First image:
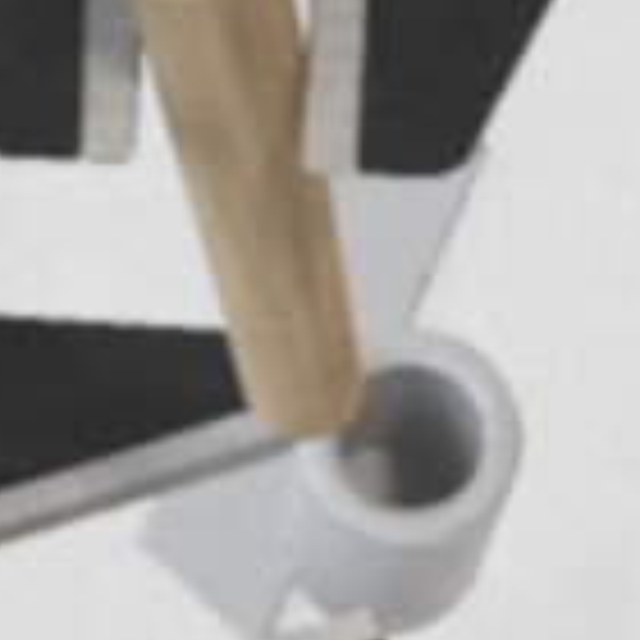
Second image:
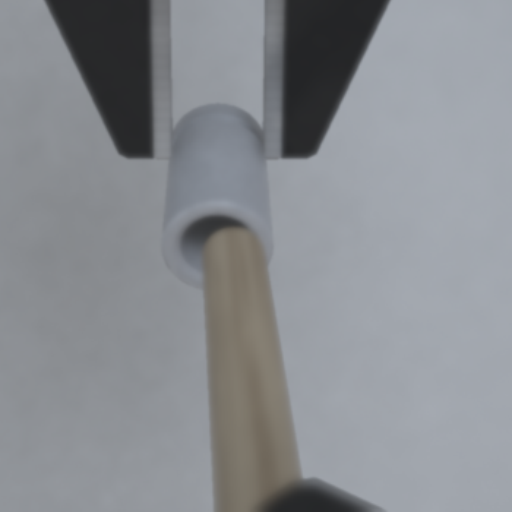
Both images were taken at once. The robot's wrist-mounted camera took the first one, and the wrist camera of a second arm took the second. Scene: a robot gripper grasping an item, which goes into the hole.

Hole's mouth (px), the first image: x=411, y=432
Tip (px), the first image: x=304, y=385
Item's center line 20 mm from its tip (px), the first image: x=272, y=250
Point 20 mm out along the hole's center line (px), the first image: x=441, y=313
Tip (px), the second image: x=233, y=255
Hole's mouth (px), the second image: x=217, y=249
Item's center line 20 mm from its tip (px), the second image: x=247, y=387
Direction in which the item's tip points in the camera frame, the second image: [-0.04, -0.39, 0.92]
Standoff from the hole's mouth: 9 mm
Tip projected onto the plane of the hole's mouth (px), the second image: x=232, y=204
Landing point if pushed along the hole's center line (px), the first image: x=298, y=433
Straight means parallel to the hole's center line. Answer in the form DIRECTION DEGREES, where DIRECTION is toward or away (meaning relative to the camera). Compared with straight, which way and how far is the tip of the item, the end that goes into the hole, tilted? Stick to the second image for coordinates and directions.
away 6
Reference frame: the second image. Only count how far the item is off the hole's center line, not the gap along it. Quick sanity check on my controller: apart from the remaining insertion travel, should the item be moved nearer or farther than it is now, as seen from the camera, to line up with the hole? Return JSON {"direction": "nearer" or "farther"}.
{"direction": "farther"}
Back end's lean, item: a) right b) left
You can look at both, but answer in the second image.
a
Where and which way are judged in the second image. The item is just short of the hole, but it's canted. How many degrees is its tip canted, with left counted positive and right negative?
+2°
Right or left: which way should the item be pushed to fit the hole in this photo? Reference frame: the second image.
It should be pushed to the left.
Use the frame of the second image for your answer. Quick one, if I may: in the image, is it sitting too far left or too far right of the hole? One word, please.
right
